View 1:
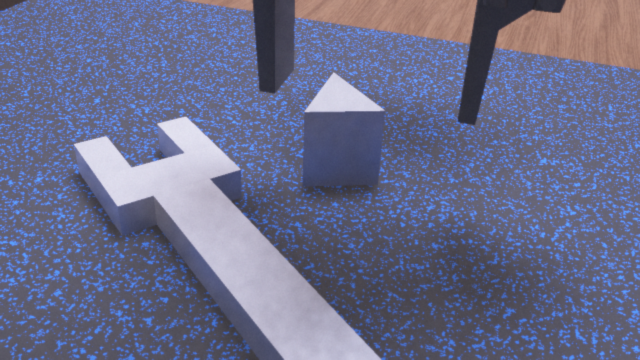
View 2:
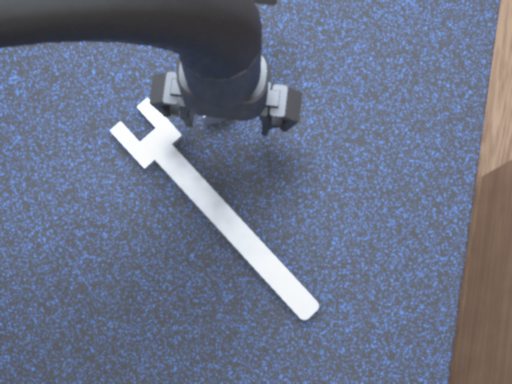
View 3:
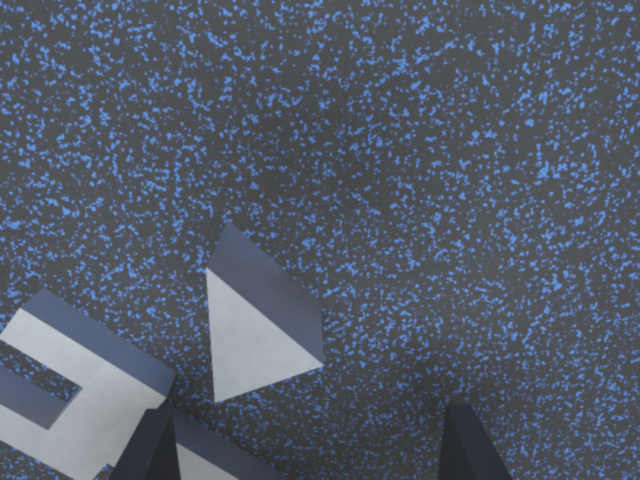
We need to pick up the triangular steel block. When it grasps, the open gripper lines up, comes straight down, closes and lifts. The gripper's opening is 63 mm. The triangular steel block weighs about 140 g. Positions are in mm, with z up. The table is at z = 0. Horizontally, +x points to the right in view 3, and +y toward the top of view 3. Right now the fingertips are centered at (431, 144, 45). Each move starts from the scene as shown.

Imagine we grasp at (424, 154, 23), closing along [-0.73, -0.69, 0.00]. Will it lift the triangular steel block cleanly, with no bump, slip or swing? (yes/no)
yes

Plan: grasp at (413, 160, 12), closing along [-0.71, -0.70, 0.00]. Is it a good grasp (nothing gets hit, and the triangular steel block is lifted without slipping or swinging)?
Yes

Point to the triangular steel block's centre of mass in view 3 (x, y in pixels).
(256, 314)

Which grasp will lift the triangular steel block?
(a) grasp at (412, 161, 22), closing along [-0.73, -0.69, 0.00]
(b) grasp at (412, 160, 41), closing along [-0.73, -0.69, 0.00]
(a)

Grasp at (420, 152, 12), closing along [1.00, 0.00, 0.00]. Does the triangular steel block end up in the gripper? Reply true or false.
true

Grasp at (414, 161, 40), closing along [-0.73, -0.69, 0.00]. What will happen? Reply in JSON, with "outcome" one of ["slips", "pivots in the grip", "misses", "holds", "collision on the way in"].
{"outcome": "misses"}

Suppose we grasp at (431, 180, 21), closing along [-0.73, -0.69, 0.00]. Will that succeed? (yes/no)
no

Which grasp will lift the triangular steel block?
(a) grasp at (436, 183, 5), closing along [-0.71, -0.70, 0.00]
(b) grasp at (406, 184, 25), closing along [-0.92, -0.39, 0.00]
(b)

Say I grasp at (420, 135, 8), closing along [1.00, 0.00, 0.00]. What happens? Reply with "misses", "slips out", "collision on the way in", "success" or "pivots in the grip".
collision on the way in

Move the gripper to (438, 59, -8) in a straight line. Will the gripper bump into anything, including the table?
Yes
